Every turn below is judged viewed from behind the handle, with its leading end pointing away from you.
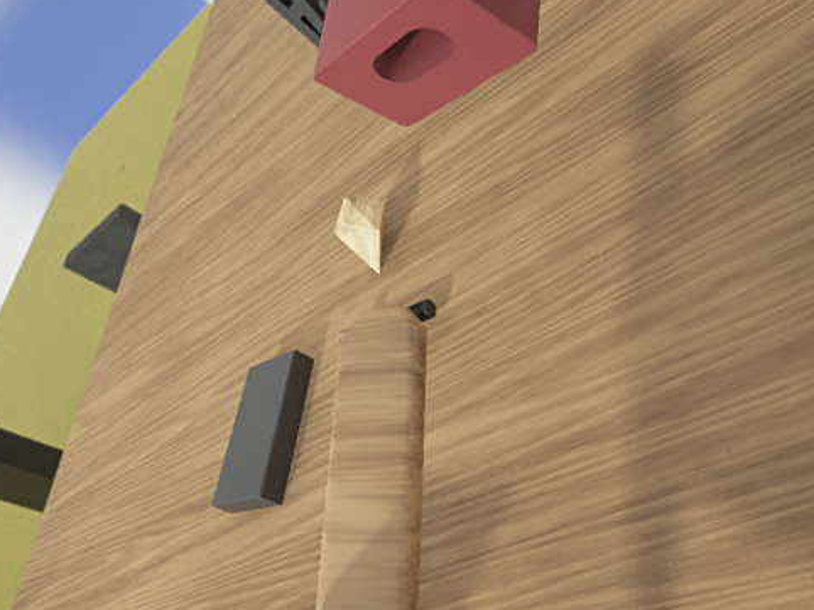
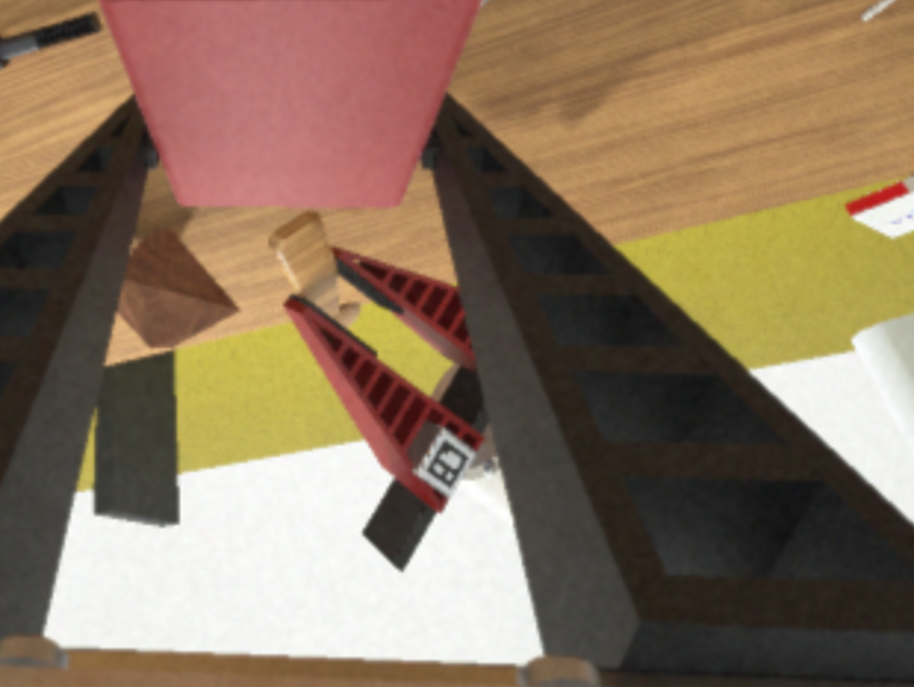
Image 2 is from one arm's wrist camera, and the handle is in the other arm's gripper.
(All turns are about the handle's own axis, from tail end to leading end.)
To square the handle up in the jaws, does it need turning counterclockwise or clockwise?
clockwise
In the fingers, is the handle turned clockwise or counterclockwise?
counterclockwise
